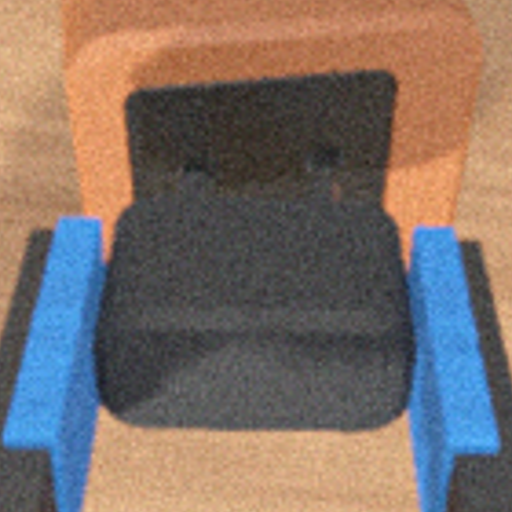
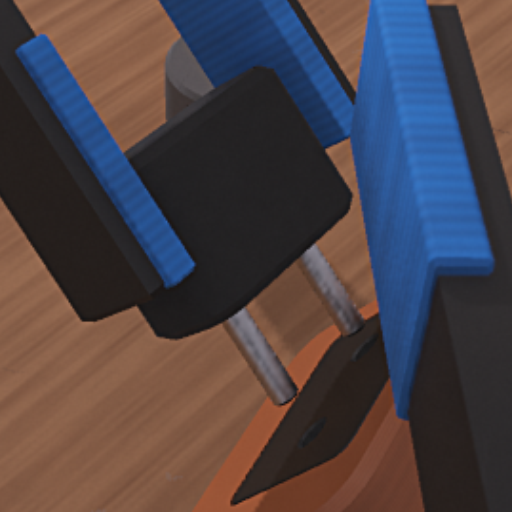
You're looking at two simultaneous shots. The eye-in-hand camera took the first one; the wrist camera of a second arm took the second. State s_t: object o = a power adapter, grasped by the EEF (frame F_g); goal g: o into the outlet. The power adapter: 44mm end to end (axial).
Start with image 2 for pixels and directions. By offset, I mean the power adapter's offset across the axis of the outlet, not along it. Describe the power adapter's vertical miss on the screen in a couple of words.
Too far up
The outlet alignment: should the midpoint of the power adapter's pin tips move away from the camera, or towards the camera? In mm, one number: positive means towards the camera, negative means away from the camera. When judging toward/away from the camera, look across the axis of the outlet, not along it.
+0.7
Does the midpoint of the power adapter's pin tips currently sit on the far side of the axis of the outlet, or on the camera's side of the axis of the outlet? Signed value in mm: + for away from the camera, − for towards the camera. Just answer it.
+0.7
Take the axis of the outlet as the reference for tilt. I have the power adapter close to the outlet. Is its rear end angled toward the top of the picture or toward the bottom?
Top
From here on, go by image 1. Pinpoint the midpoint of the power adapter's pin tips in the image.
(259, 184)
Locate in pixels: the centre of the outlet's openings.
(263, 164)
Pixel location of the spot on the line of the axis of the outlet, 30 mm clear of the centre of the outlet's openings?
(297, 309)
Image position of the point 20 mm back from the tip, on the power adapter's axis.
(257, 264)
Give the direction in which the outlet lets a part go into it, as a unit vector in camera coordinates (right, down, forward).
[-0.19, -0.74, 0.64]
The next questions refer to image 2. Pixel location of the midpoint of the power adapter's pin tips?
(322, 364)
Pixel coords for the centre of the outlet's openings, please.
(339, 389)
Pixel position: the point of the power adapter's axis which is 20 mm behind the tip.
(253, 256)
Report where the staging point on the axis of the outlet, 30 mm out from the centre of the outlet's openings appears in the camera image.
(200, 253)
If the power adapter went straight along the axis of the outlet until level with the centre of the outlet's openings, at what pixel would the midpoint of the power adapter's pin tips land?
(342, 383)
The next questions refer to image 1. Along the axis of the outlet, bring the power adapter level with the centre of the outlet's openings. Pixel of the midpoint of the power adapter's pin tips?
(255, 165)
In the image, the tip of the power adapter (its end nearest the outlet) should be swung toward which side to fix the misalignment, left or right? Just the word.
left
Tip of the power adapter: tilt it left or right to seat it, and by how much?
Left by 7°
